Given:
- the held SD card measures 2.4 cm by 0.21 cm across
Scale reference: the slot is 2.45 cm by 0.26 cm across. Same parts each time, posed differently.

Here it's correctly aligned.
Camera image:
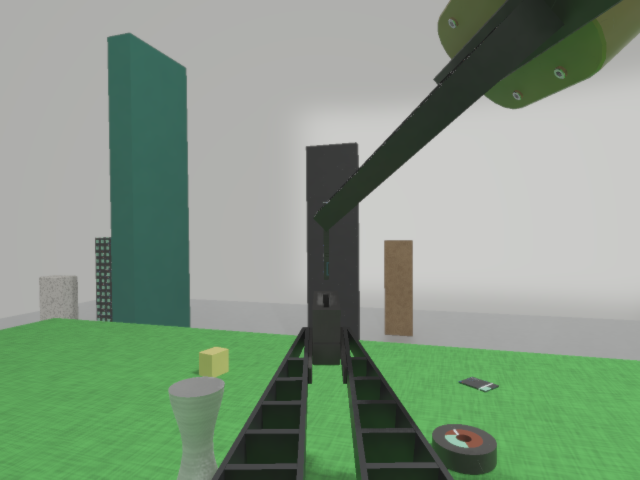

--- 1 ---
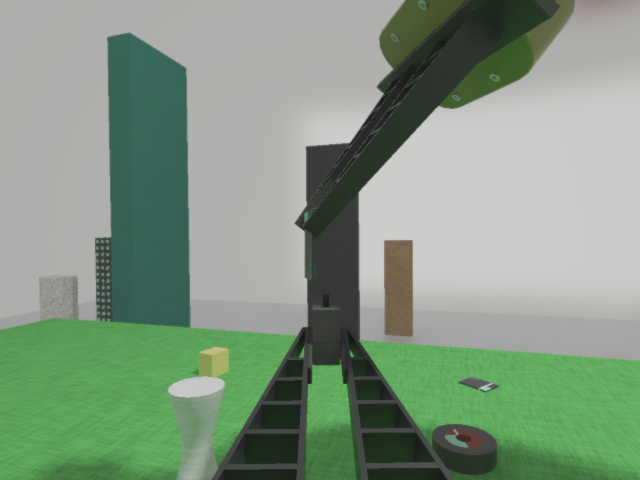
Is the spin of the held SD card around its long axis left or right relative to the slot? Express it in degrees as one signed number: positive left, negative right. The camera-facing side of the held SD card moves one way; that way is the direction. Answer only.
-11
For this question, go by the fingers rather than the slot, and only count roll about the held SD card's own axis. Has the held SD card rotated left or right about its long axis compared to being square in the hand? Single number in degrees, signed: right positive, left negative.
0
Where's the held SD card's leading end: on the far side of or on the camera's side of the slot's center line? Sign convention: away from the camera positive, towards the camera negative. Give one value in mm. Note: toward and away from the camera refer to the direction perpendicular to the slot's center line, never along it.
8
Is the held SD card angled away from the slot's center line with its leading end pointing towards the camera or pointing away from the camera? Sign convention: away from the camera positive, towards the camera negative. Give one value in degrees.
-8
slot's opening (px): (326, 299)

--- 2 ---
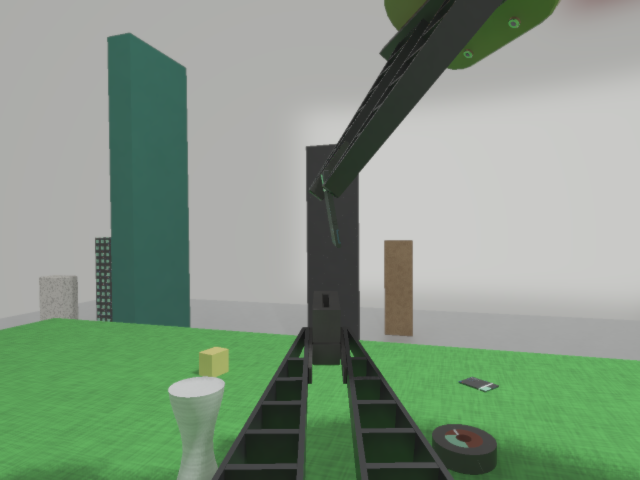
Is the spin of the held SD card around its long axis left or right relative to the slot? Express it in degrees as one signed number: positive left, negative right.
-3
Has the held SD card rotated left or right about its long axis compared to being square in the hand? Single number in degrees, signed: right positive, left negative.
-11
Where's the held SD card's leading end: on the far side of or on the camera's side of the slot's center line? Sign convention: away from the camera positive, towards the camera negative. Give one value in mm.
0
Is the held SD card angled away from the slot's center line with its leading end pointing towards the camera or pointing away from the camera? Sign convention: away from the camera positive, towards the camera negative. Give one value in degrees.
0
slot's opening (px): (326, 299)
